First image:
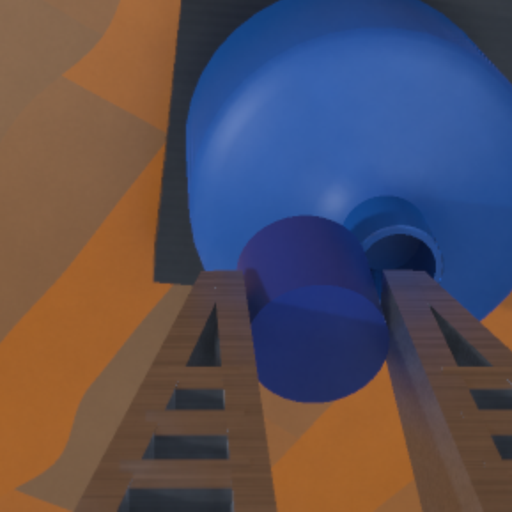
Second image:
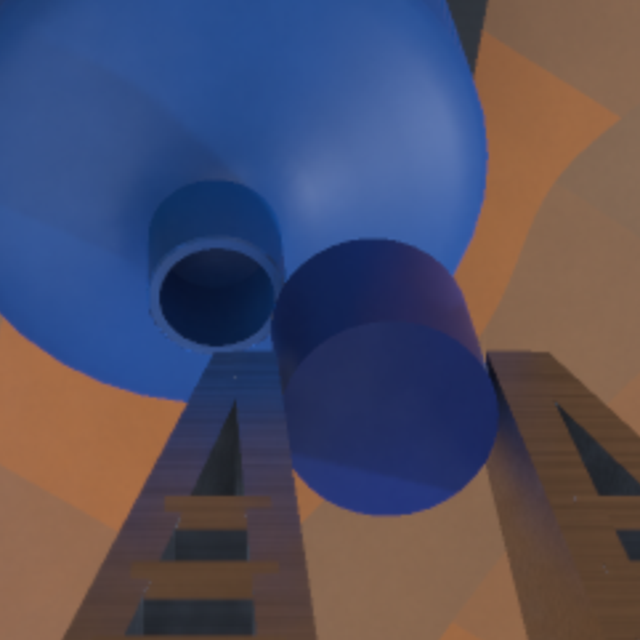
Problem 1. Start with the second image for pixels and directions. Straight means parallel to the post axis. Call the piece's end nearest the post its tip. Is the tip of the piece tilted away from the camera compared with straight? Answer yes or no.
yes
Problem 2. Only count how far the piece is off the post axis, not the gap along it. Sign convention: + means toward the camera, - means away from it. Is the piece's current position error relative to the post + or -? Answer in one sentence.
The error is -.
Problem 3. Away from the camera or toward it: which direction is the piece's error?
Away from the camera.
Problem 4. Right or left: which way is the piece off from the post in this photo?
It's off to the right.
